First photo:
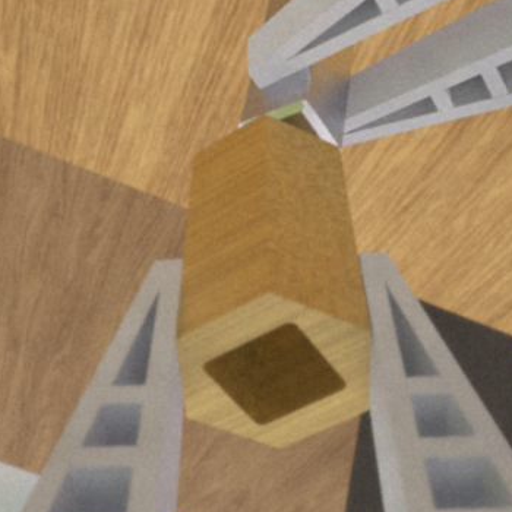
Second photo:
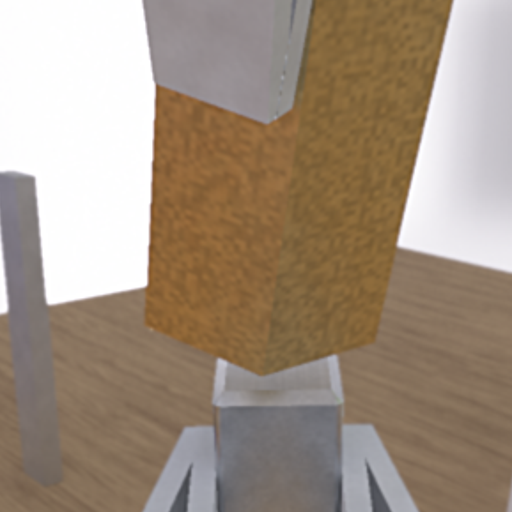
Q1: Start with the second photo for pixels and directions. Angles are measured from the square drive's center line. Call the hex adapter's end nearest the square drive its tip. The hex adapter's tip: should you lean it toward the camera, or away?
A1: toward

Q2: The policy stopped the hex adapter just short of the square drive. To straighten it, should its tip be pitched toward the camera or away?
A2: Its tip should be pitched toward the camera.

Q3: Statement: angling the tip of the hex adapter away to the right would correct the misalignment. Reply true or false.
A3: true

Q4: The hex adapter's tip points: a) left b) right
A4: a

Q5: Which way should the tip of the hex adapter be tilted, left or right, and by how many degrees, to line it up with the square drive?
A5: Right, 7 degrees

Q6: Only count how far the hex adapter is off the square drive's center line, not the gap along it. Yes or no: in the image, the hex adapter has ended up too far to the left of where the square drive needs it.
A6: Yes

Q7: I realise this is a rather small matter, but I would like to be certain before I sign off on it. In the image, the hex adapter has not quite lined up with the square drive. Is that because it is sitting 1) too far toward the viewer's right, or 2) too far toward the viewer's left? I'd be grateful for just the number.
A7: 2

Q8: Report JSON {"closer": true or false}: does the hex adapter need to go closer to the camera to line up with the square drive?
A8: {"closer": true}

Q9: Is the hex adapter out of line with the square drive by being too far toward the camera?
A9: No

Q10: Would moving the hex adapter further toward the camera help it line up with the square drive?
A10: Yes

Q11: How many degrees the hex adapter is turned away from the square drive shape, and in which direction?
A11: 2° counterclockwise
